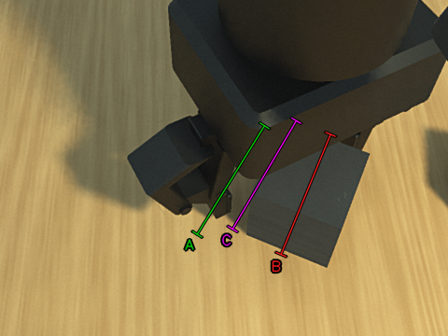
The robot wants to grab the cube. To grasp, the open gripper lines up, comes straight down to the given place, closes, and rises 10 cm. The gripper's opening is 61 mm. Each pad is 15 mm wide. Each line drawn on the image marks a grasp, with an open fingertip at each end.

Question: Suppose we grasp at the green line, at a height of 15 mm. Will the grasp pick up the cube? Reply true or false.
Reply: false
